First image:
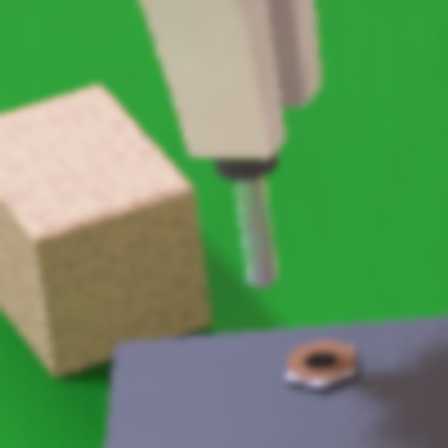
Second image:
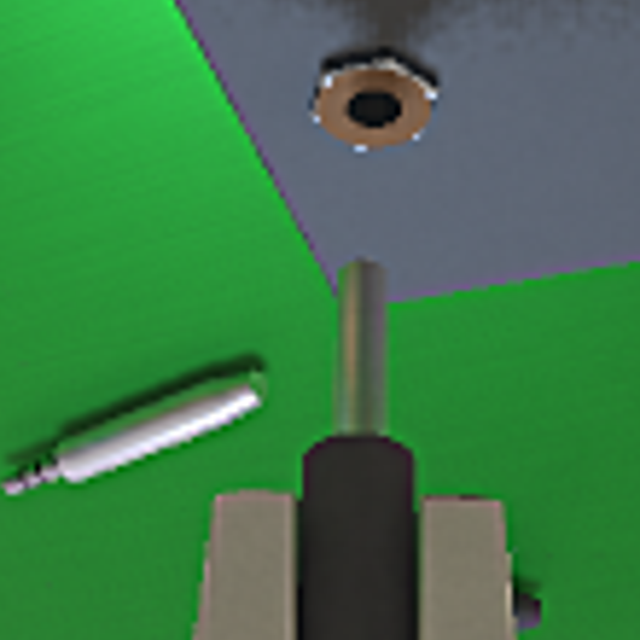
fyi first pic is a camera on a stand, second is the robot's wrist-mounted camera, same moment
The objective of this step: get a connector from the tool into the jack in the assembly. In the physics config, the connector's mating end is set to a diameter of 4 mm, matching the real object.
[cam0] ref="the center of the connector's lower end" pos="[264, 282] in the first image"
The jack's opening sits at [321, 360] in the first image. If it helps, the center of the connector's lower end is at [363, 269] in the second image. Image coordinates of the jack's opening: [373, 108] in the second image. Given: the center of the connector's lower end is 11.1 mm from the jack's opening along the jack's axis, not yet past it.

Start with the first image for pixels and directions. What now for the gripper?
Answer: Shift the connector 6.3 mm right and 3.3 mm closer to the camera. Then guide it straight in.
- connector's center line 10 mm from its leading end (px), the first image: [254, 217]
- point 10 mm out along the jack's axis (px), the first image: [313, 296]
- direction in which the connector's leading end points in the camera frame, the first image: [0.10, 0.89, 0.44]
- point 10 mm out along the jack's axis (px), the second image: [371, 201]
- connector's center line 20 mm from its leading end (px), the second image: [358, 485]
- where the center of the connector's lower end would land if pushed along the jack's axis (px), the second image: [365, 166]
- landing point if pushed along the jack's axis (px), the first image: [272, 353]
